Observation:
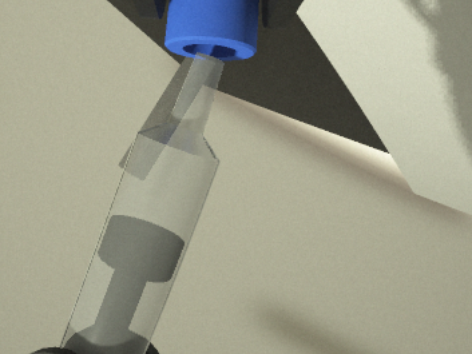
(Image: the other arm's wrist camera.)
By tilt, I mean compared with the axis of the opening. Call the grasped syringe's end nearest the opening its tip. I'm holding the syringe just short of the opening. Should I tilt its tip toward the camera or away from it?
Away from the camera.
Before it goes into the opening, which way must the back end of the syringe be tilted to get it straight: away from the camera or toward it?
The back end must be tilted 3° toward the camera.
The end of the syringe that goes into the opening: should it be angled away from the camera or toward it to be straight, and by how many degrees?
Away from the camera, 3°
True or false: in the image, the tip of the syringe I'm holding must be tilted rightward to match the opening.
False
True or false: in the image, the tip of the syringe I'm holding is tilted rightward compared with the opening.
True
